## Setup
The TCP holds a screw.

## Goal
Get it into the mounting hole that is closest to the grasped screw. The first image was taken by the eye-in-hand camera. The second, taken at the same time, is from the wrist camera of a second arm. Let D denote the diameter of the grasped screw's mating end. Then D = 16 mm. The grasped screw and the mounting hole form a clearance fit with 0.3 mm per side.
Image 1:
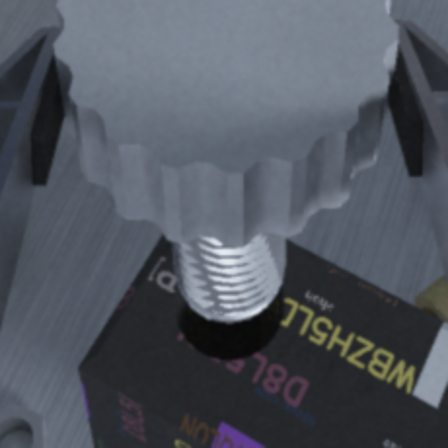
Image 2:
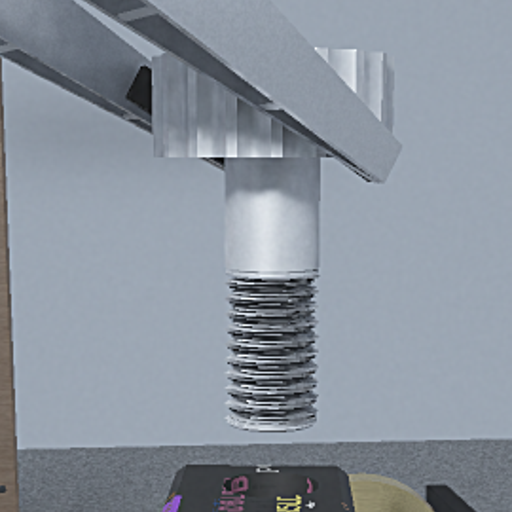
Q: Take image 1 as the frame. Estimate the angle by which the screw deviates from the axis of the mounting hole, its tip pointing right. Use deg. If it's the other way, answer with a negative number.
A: 0.0

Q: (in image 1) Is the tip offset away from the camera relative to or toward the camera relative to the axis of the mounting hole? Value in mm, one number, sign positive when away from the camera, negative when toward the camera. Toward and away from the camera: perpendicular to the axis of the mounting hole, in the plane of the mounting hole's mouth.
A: 0.0

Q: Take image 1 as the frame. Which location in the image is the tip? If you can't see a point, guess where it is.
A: (229, 268)

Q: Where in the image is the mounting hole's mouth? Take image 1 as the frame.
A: (229, 303)

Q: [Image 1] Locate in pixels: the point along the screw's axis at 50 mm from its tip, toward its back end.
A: (227, 64)

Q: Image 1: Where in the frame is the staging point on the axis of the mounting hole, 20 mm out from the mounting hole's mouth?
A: (229, 237)

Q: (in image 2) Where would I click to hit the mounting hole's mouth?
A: (271, 484)

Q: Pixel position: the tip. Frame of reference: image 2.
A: (271, 422)

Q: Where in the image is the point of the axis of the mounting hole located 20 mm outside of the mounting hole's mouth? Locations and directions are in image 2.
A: (271, 370)

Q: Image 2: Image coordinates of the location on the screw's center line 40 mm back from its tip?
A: (272, 182)

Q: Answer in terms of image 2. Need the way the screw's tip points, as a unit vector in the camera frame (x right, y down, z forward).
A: [0.00, 0.97, 0.23]

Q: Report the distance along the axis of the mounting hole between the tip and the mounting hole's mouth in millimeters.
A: 10.9 mm

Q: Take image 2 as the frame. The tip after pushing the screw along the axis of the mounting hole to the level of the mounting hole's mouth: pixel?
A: (271, 484)

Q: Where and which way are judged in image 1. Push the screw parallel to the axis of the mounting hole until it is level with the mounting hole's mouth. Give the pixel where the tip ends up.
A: (229, 303)
